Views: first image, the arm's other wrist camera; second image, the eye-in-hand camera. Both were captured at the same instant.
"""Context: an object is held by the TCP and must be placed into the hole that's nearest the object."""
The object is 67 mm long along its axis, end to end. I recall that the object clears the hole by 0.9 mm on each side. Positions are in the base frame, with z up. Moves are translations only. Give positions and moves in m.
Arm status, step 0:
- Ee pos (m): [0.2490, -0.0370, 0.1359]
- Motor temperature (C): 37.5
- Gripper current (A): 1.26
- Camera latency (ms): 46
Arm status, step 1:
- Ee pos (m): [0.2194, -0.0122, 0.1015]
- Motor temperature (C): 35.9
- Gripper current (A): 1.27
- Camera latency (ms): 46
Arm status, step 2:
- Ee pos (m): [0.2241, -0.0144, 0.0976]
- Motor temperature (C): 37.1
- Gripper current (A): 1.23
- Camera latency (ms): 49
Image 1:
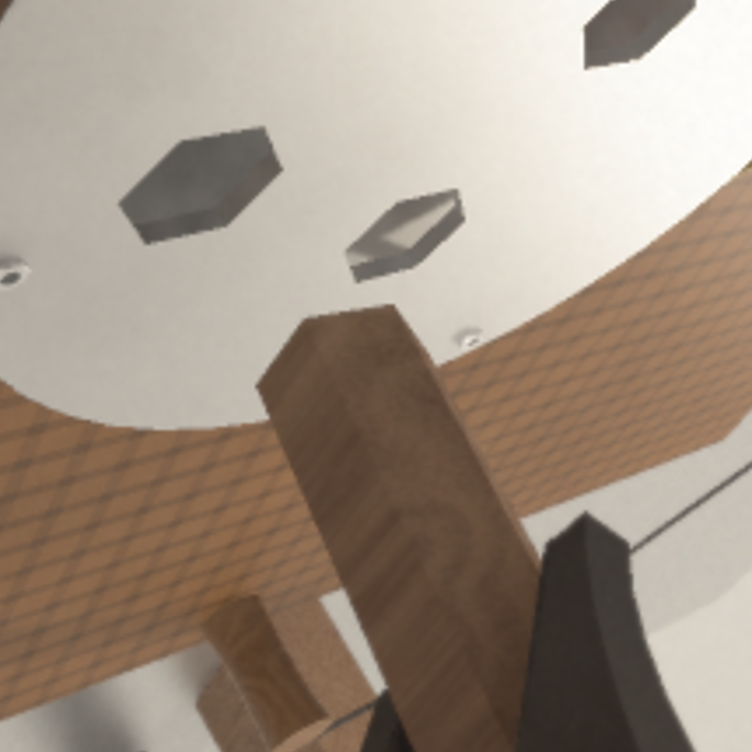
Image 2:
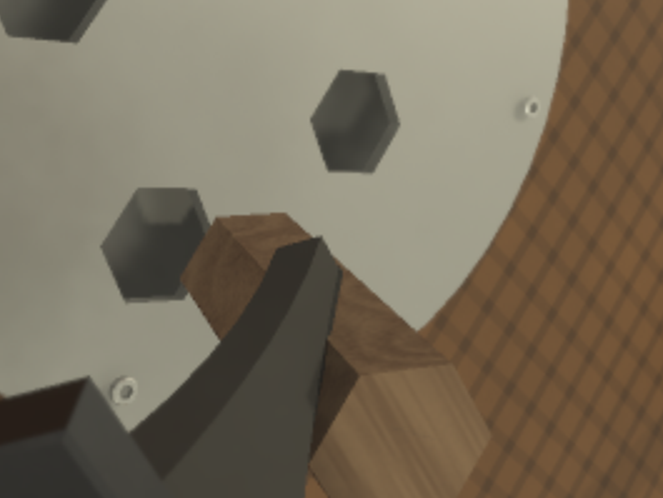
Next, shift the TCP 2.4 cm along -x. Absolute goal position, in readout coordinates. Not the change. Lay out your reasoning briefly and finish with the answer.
Now at [0.2241, -0.0144, 0.0976]
Move by [-0.0240, 0.0000, 0.0000]
x: 0.2241 - 0.0240 = 0.2001
y: -0.0144 + 0.0000 = -0.0144
z: 0.0976 + 0.0000 = 0.0976
=> [0.2001, -0.0144, 0.0976]
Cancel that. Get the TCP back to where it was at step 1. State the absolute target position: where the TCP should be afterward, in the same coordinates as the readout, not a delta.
[0.2194, -0.0122, 0.1015]
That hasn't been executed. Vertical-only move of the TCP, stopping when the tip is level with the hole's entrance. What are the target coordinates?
[0.2241, -0.0144, 0.0621]
